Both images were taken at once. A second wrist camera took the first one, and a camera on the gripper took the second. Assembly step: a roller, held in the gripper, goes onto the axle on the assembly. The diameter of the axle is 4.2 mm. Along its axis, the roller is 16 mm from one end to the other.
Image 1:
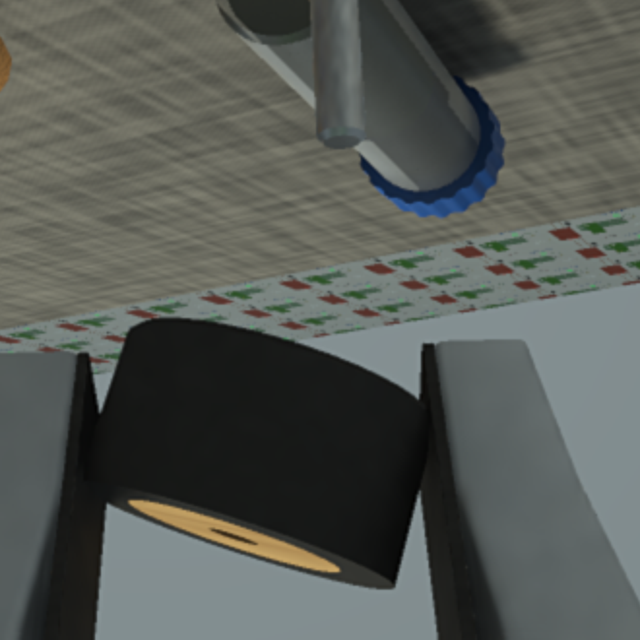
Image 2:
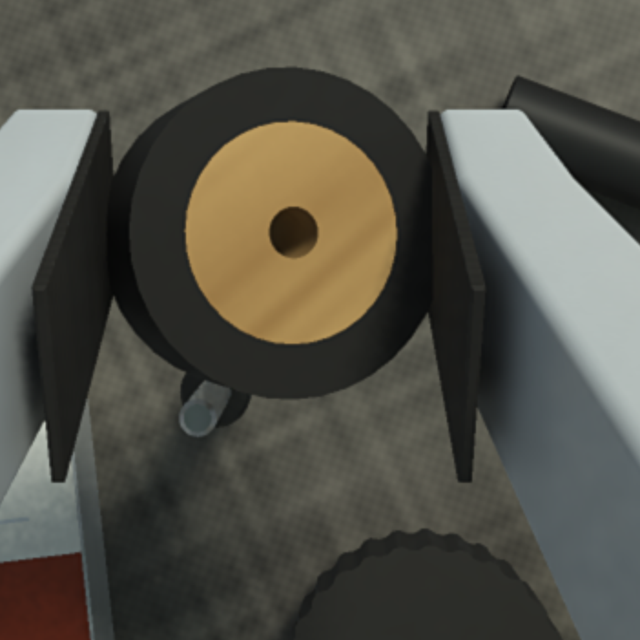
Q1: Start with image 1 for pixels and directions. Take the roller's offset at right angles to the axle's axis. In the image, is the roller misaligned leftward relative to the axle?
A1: Yes
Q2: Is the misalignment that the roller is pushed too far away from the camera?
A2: Yes
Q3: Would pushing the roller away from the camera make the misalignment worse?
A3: Yes
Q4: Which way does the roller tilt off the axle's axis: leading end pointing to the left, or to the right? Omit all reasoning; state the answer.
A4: right
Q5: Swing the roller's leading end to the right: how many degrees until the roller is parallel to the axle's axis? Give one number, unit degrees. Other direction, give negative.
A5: -18
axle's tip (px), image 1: (341, 142)
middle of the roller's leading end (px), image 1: (280, 373)
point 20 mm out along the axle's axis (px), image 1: (355, 372)
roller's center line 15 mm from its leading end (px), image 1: (235, 529)
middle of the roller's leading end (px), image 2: (246, 237)
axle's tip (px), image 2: (197, 418)
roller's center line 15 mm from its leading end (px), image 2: (291, 232)
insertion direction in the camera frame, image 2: [0.00, 0.04, 1.00]
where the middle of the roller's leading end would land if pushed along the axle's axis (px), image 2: (252, 240)
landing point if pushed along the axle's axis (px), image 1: (274, 222)
